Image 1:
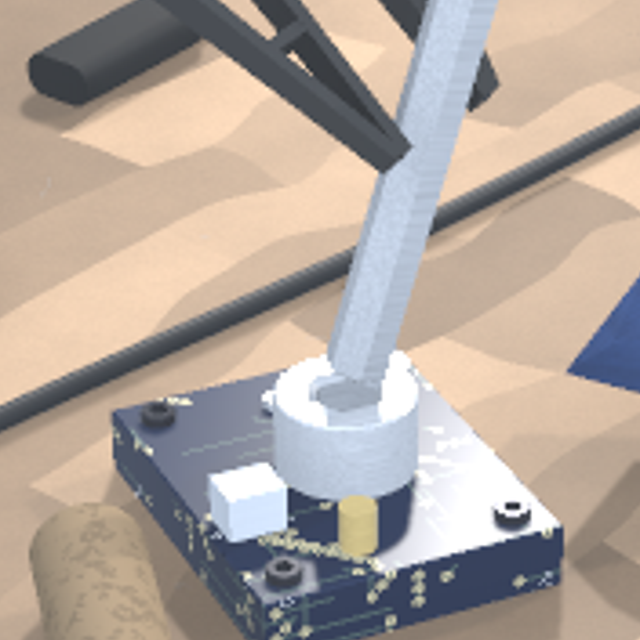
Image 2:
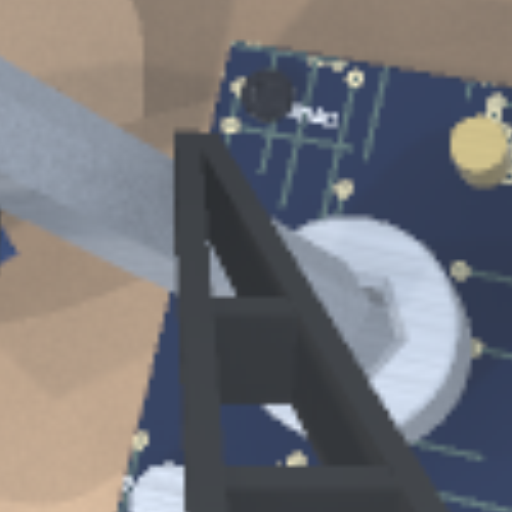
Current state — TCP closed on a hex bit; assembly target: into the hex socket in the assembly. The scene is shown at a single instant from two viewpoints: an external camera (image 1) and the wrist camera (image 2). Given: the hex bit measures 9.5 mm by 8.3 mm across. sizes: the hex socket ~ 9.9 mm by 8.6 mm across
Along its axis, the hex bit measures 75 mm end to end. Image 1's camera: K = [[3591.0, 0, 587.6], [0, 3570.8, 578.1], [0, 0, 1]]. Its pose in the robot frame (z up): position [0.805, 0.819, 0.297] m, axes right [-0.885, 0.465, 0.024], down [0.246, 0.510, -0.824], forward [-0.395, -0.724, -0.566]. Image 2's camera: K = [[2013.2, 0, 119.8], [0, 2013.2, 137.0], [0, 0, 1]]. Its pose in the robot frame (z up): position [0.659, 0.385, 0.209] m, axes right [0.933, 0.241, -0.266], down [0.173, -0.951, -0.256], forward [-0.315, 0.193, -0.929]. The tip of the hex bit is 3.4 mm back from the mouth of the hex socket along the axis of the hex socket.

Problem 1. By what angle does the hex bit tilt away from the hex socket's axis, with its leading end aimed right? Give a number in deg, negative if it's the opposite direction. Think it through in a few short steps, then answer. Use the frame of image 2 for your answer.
Leading end at (327, 310)
50 mm back along its center line: (23, 146)
If it were straight, that would be at (204, 183)
The difference has a component of 189.2 px left
At about 13.58 px/mm, that's 189.2 / 13.58 = 13.9 mm
Its tail end leans asin(13.9 / 50) = 16° that way, so its leading end points right
Answer: 16
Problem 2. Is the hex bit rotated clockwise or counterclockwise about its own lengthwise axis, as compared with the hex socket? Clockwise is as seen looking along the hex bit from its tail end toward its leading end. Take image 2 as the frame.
Counterclockwise
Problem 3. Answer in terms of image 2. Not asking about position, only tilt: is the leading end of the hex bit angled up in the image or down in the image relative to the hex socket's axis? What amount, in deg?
Down, 5°
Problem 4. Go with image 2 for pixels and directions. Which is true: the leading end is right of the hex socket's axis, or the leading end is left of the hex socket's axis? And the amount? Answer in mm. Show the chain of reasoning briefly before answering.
Leading end at (327, 310), hex socket at (343, 326)
Gap along the axis ≈ 3.4 mm
Pushed straight in, it lands at (333, 317)
Its miss has a component of 10.1 px left
Scale that way ≈ 10.57 px/mm
Offset = 10.1 / 10.57 = 1.0 mm
Answer: Left, 1.0 mm
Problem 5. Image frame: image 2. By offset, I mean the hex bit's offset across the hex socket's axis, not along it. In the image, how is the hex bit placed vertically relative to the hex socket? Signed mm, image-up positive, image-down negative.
+0.9 mm
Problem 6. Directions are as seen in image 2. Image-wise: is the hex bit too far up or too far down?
Too far up
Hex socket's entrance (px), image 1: (345, 390)
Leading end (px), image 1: (354, 370)
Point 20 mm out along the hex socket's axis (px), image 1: (343, 271)
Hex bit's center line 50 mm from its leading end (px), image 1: (446, 56)
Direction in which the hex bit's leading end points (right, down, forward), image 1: [-0.29, 0.85, 0.43]
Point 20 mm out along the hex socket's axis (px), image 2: (305, 286)
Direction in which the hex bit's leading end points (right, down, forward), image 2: [0.52, 0.31, 0.80]
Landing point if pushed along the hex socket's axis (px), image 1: (354, 390)
